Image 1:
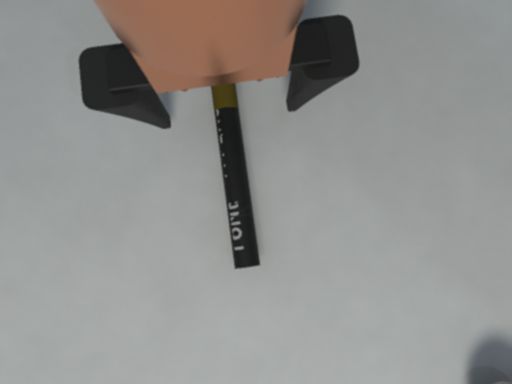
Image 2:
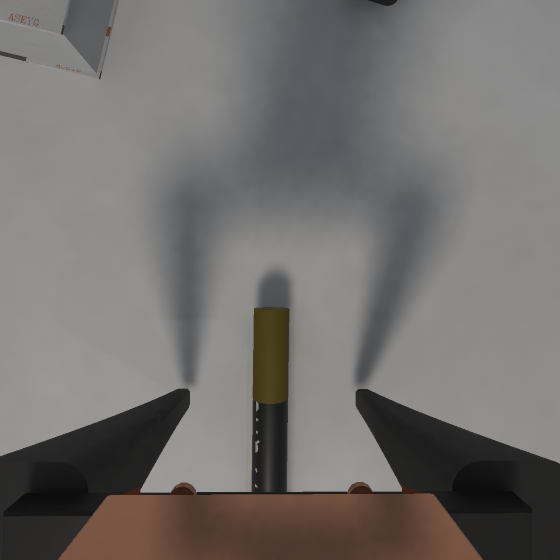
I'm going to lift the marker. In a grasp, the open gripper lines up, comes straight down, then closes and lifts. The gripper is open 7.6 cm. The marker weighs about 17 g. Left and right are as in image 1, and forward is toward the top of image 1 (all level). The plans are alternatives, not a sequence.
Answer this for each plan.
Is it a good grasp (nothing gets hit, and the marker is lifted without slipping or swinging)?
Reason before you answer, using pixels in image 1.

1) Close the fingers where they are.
Open fingertips: [170, 121] and [286, 105]
Their height above the table: 0.7 cm
Way in: clear.
The fingers overlap it by 1.0 cm from their tips.
Width at the pads: 1.5 cm
Once gripped, the pads press on it head-on.
Weight: about 17 g
Center of mass: [232, 155], 2.9 cm horizontally from the middle of where it's gripped
The pads can hold that.
Answer: Yes.

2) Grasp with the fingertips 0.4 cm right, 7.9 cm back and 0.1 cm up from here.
Open fingertips: [173, 245] and [294, 228]
Their height above the table: 0.8 cm
Way in: clear.
The fingers overlap it by 0.9 cm from their tips.
Width at the pads: 1.6 cm
Once gripped, the pads press on it head-on.
Weight: about 17 g
Center of mass: [232, 155], 5.1 cm horizontally from the middle of where it's gripped
The pads can hold that.
Answer: Yes.

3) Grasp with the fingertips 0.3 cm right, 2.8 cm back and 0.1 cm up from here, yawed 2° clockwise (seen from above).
Open fingertips: [174, 161] and [292, 148]
Their height above the table: 0.8 cm
Way in: clear.
The fingers overlap it by 0.8 cm from their tips.
Width at the pads: 1.5 cm
Once gripped, the pads press on it head-on.
Weight: about 17 g
Center of mass: [232, 155], 0.0 cm horizontally from the middle of where it's gripped
The pads can hold that.
Answer: Yes.
